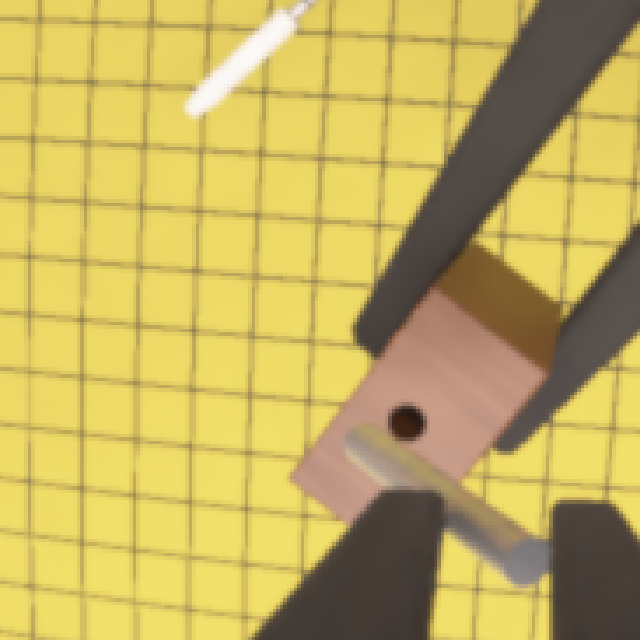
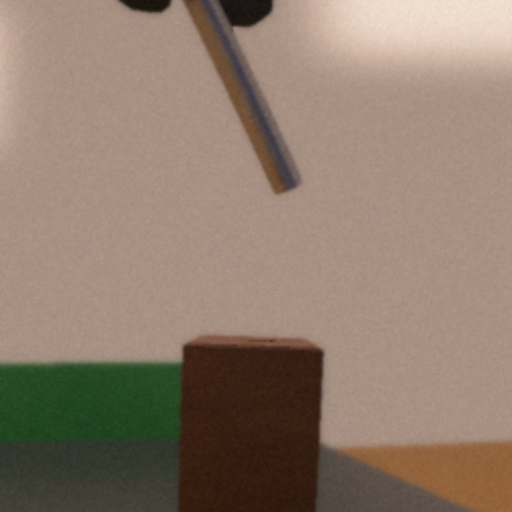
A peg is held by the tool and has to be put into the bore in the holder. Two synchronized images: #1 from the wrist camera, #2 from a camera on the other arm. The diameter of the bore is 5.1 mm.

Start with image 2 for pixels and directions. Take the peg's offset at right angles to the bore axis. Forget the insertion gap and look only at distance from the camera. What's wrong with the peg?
Too close to the camera.
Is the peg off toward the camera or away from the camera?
toward the camera
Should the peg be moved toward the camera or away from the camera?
away from the camera
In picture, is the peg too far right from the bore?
Yes
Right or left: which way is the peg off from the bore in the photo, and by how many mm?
Right, 3.2 mm
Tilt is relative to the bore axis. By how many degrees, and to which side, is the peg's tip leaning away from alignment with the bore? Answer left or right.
26 degrees, right
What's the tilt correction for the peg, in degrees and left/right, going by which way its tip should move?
26° left
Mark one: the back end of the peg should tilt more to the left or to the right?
right
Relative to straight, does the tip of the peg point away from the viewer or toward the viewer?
away
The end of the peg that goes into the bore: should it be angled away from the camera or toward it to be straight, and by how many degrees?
Toward the camera, 19°
